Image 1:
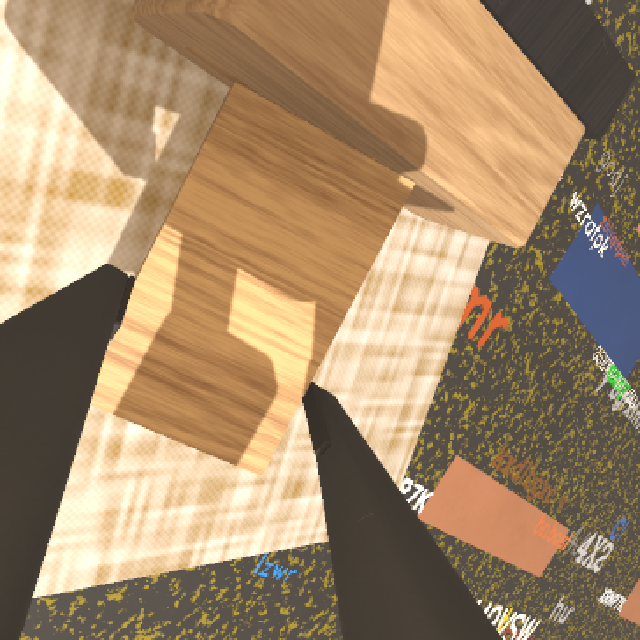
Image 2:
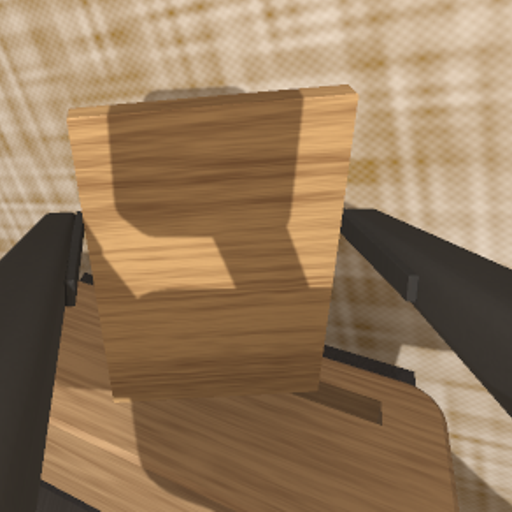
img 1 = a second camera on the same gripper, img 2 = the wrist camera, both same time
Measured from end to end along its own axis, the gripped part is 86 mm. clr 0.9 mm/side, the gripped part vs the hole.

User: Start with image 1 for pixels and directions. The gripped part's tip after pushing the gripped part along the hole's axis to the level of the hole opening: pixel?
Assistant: [326, 132]

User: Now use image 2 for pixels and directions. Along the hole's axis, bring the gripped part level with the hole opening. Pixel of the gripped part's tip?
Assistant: [213, 390]

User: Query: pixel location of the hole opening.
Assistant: [266, 374]

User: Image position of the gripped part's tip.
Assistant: [213, 389]

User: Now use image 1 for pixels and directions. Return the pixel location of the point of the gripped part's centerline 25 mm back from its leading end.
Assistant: [279, 224]

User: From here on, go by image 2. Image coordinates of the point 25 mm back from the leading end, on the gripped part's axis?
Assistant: [212, 324]

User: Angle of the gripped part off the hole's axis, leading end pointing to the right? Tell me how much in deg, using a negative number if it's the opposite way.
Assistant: 0

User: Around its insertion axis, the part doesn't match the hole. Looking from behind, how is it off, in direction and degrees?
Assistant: Counter-clockwise by 24°

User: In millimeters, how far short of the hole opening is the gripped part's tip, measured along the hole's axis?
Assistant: 0 mm

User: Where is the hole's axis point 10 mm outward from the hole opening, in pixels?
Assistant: [267, 349]

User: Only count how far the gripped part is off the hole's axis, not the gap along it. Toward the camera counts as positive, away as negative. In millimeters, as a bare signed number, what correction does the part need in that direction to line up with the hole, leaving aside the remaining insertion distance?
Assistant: -7

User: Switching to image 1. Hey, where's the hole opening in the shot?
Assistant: [271, 105]

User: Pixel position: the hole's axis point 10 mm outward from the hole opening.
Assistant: [253, 142]

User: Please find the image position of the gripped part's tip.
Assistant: [326, 133]

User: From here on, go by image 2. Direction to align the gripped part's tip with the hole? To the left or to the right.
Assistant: right

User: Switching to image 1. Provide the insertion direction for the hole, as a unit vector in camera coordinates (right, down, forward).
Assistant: [0.45, -0.89, -0.06]
